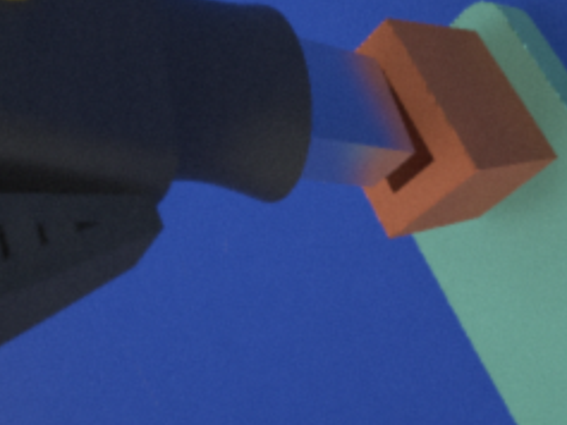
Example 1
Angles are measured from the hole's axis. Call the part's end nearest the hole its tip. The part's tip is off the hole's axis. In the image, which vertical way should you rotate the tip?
Up

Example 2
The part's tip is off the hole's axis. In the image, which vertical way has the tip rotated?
Down

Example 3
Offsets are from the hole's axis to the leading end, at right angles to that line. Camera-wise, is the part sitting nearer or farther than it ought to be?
nearer

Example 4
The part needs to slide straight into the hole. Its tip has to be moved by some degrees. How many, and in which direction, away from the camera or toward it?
6.1 degrees, away from the camera.

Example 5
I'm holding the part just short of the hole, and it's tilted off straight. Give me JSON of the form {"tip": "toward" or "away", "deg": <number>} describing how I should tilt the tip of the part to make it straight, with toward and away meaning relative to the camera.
{"tip": "away", "deg": 6.1}

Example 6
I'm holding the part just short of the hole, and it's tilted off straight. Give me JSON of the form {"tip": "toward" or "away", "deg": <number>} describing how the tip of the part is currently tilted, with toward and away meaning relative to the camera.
{"tip": "toward", "deg": 6.1}

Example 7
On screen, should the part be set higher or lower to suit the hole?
lower

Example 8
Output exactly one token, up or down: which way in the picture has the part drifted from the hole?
up
